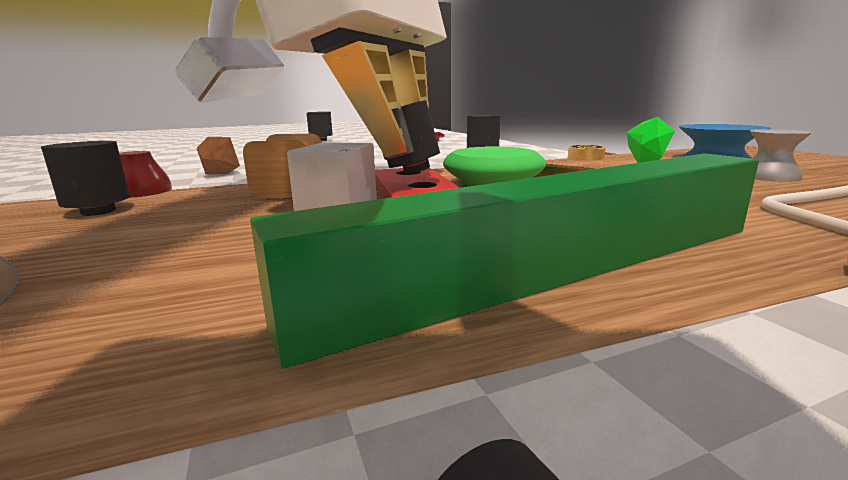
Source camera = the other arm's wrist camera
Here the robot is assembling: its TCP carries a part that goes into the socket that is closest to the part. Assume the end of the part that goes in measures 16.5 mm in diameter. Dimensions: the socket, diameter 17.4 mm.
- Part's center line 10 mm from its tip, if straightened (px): [417, 154]
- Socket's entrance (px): [422, 184]
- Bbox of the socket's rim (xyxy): [408, 182, 436, 188]
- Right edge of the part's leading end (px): [429, 167]
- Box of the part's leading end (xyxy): [405, 166, 429, 174]
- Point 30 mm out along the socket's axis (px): [421, 134]

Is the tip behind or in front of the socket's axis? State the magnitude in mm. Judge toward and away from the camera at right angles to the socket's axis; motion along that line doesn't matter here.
Hard to tell from this view: probably between 1 mm in front and 12 mm behind. I'd look again from closer, or from another side.
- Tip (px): [417, 170]
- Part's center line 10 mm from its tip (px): [413, 154]
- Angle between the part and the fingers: 0 deg

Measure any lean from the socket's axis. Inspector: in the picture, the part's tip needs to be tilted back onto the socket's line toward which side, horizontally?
Left

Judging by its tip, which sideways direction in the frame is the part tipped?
Right
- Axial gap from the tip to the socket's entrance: 7 mm

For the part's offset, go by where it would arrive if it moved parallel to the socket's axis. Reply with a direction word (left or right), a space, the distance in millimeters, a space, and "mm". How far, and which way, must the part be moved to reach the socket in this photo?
right 3 mm

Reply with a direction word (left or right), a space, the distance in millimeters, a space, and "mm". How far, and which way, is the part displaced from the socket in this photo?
left 3 mm
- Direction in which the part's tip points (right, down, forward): [0.27, 0.93, 0.26]
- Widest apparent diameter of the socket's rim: 29 px
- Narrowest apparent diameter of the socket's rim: 6 px
